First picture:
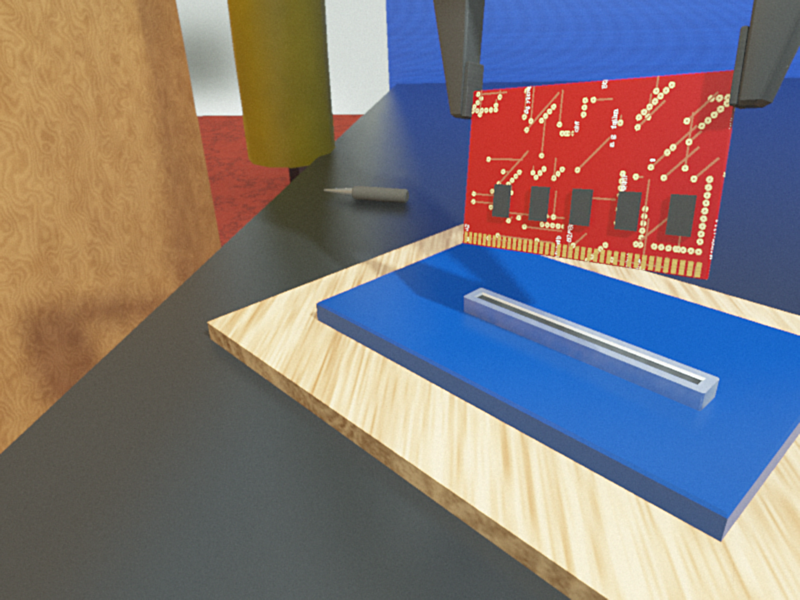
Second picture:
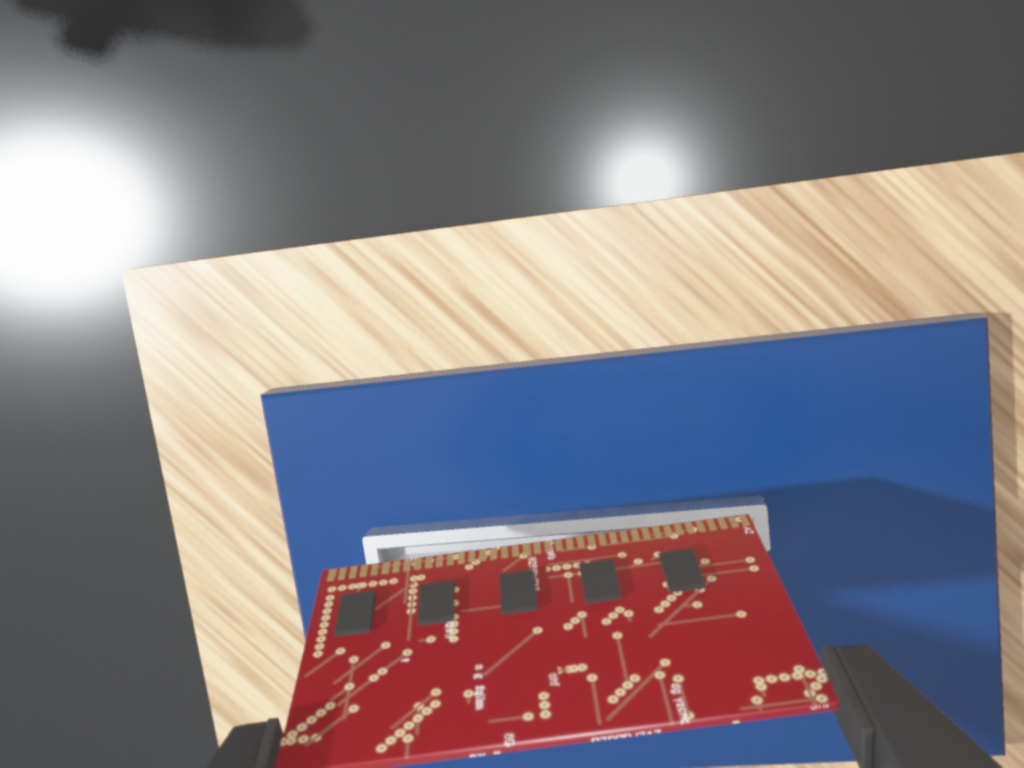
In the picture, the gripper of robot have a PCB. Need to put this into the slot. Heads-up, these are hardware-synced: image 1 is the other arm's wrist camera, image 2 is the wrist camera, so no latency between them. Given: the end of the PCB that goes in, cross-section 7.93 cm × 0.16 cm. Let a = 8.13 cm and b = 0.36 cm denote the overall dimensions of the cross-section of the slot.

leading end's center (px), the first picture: [566, 258]
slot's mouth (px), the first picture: [575, 332]
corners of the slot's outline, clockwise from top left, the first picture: [476, 296], [482, 293], [703, 378], [697, 383]
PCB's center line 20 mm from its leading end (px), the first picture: [573, 188]
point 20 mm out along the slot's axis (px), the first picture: [581, 276]
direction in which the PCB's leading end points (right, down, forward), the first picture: [-0.05, 0.98, 0.21]
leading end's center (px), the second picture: [535, 545]
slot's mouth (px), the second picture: [560, 543]
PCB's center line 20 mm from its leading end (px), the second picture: [542, 613]
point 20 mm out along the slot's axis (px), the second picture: [552, 580]
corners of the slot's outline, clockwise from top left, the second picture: [379, 550], [751, 521], [752, 537], [381, 565]
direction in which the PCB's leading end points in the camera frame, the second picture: [-0.04, -0.42, 0.91]
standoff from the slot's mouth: 29.8 mm
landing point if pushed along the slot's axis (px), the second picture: [550, 494]
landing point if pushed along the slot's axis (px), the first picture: [557, 346]
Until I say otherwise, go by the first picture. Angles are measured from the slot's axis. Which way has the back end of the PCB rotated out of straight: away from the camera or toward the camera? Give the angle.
Away from the camera, 16°
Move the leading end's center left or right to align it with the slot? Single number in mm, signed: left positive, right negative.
-4.9
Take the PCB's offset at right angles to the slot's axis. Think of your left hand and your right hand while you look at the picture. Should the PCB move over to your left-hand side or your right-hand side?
It should move over to the right-hand side.
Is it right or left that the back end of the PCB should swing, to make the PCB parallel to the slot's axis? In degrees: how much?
0 deg
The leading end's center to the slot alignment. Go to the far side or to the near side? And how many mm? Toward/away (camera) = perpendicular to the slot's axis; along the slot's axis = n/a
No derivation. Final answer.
10.2 mm to the far side
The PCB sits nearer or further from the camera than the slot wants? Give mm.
Nearer, 10.2 mm.
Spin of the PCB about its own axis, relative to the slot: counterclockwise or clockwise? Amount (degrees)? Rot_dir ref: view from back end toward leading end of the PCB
1 deg clockwise
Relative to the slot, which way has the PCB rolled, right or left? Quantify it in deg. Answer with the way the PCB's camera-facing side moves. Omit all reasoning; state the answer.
1 deg left
